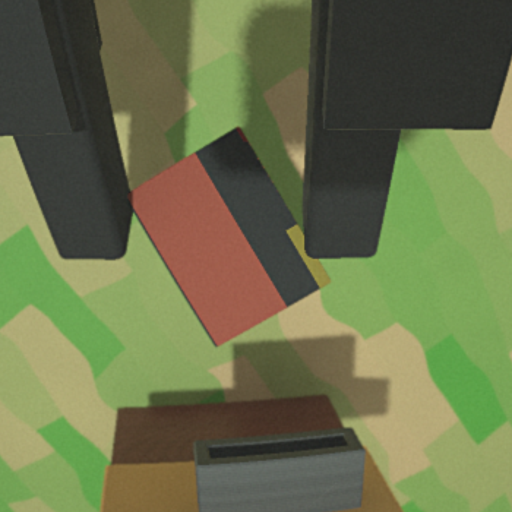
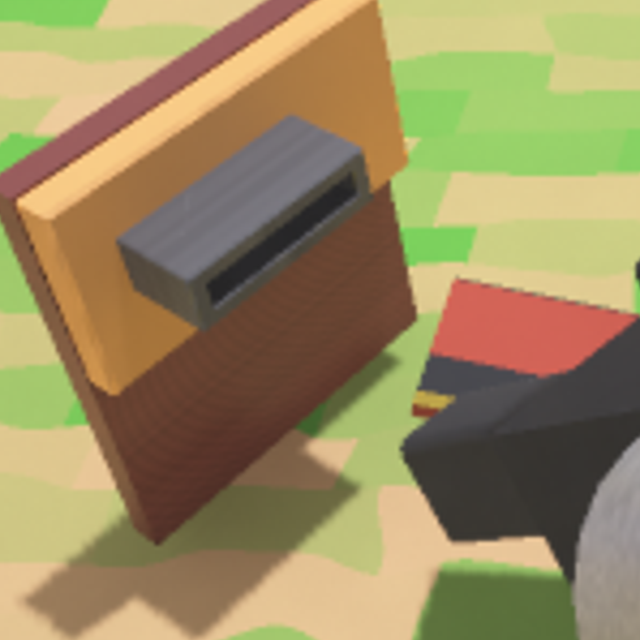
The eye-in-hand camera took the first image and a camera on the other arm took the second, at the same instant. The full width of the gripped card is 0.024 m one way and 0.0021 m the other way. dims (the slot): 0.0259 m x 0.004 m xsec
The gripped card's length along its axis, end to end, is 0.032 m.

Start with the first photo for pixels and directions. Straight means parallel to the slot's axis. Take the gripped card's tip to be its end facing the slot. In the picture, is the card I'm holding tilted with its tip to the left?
No
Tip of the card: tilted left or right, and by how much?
Right by 30°
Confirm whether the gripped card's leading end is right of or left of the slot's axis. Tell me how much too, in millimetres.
0.9 mm left
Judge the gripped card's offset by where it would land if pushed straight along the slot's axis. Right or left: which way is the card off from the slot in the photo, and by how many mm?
Left, 0.9 mm
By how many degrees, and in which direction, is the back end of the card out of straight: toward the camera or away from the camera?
8°, away from the camera
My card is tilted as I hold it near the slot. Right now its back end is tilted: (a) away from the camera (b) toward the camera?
a
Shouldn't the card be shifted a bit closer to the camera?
Yes
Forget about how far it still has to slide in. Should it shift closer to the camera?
Yes
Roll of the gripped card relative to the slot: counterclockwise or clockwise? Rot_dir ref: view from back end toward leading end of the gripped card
Clockwise
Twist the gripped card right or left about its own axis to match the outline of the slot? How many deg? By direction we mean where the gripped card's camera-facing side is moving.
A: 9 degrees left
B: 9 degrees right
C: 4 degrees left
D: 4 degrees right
B
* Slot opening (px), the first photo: [278, 446]
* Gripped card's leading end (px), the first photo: [273, 314]
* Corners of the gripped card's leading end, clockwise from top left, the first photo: [217, 344], [331, 280], [331, 282], [215, 348]
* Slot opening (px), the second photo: [286, 238]
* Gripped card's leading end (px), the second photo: [433, 343]
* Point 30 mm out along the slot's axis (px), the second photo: [459, 330]
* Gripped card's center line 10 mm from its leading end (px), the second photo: [512, 359]
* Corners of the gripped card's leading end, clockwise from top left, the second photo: [454, 276], [452, 289], [410, 415], [411, 403]
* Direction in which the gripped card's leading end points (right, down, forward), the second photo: [-0.98, -0.20, 0.05]
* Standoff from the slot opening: 24.8 mm
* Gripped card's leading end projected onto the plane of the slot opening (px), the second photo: [294, 267]
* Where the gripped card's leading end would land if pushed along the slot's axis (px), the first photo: [273, 432]
